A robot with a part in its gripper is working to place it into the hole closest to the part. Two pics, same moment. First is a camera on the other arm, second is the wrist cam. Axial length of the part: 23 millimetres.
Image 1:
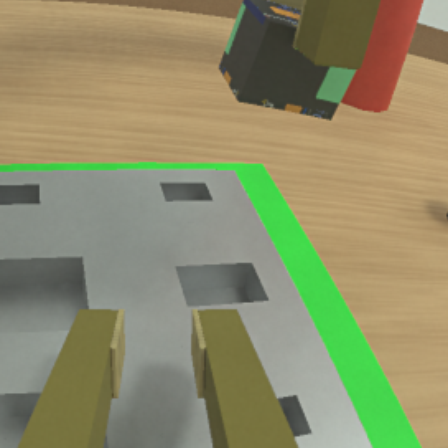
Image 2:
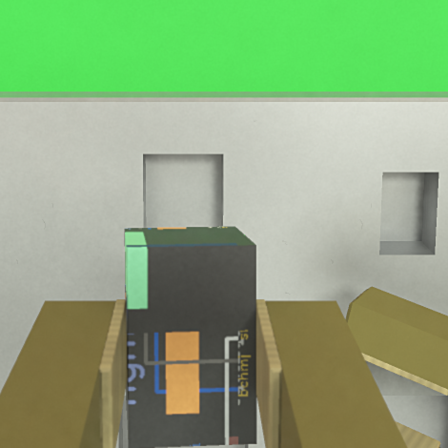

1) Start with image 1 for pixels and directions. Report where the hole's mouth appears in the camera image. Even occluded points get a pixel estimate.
[221, 283]

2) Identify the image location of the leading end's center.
[274, 93]

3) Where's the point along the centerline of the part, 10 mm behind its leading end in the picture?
[288, 62]

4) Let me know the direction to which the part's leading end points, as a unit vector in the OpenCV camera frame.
[-0.26, 0.71, 0.66]

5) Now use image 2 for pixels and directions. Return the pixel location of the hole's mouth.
[183, 214]

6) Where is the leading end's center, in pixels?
[180, 312]

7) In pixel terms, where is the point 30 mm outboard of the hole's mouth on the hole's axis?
[182, 246]

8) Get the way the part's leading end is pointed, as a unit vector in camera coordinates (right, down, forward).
[-0.09, -0.05, 1.00]

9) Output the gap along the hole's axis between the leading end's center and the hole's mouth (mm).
73.7 mm

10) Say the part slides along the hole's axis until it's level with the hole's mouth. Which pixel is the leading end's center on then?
[183, 212]

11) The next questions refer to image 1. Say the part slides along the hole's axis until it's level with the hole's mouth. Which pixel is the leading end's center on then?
[223, 283]

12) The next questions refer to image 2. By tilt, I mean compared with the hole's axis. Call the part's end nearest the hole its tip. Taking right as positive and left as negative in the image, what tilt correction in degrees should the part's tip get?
5.0°

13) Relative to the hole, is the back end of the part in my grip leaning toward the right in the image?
Yes

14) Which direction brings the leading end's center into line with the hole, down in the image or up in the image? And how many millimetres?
Down, 0.5 mm

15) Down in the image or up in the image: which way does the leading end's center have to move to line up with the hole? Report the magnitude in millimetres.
Down, 0.5 mm

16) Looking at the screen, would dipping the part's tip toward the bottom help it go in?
No

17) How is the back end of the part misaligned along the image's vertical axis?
Tilted up
